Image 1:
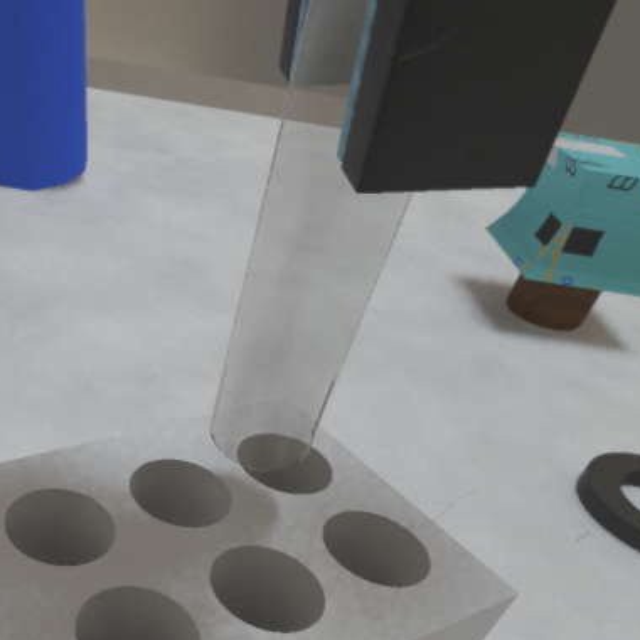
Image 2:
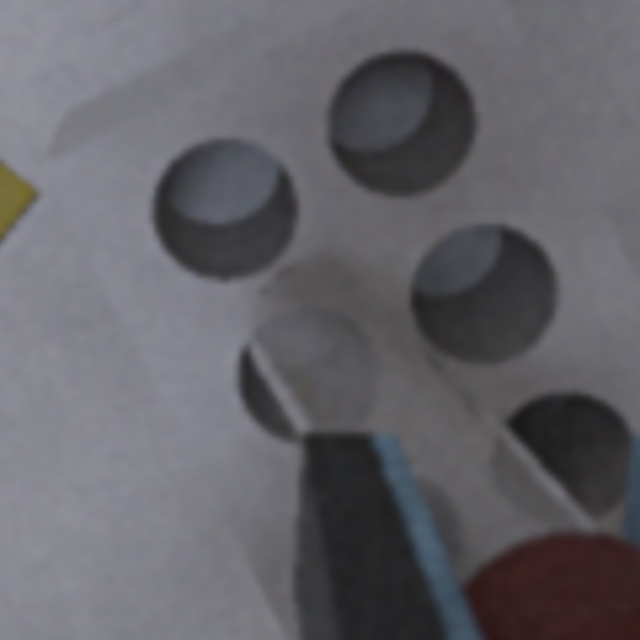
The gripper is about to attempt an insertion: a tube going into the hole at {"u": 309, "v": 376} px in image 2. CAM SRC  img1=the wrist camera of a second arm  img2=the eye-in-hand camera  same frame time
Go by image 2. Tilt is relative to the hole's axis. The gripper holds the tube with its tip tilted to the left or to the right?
The tip is tilted to the left.

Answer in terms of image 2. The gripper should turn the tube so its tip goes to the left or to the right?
So the tip goes to the right.

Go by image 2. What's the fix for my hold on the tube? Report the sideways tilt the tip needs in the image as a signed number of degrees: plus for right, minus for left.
8.5°

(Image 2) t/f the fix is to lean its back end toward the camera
true

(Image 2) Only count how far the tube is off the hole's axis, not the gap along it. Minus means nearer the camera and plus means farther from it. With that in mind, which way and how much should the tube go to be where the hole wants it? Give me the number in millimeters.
+9.2 mm

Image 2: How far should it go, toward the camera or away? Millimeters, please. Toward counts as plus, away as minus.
-9.2 mm

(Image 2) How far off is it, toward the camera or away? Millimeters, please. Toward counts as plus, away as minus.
+9.2 mm
